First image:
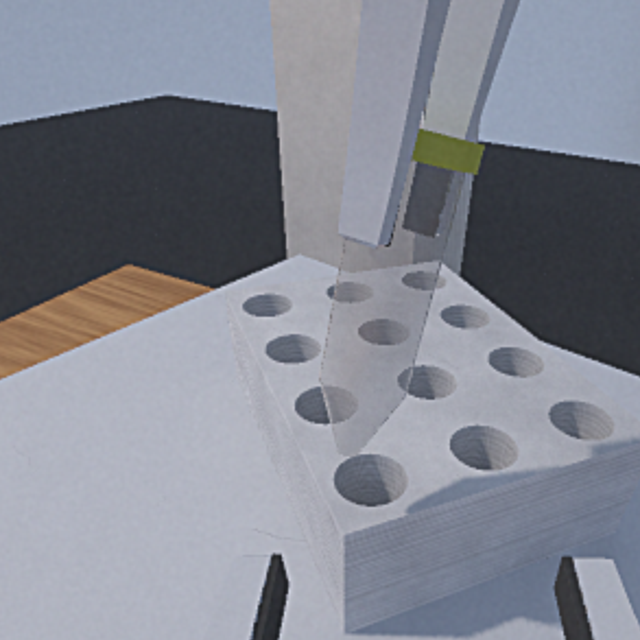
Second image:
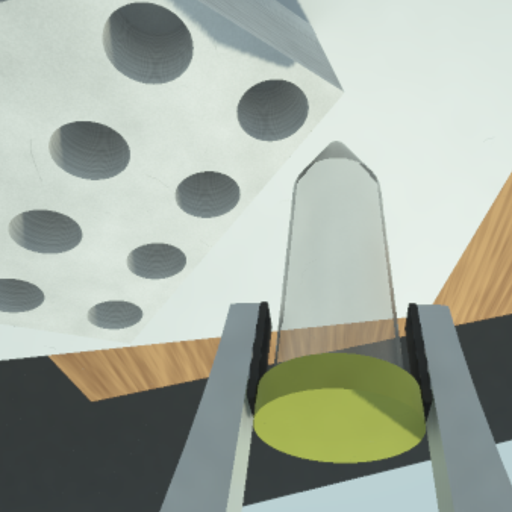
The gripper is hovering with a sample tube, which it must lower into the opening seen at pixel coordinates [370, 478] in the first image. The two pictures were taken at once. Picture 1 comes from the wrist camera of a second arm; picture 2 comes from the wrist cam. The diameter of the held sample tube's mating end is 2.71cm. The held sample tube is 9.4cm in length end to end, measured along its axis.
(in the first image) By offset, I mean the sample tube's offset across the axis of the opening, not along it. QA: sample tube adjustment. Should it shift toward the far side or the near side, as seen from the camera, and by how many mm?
Far side, 16 mm
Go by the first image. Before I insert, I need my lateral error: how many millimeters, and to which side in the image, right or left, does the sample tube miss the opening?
8 mm, left
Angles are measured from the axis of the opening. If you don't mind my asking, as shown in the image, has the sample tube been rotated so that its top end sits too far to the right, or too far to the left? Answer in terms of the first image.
Its top end sits 11° too far to the right.
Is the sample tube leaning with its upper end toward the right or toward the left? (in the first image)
Its upper end is leaning toward the right.
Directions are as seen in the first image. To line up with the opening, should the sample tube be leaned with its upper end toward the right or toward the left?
Its upper end should be leaned toward the left.
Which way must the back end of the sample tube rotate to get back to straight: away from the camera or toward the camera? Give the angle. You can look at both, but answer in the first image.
Toward the camera, 11°
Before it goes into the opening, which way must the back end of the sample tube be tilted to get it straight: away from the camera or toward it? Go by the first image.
The back end must be tilted 11° toward the camera.
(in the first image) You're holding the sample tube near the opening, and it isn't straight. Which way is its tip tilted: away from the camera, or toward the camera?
toward
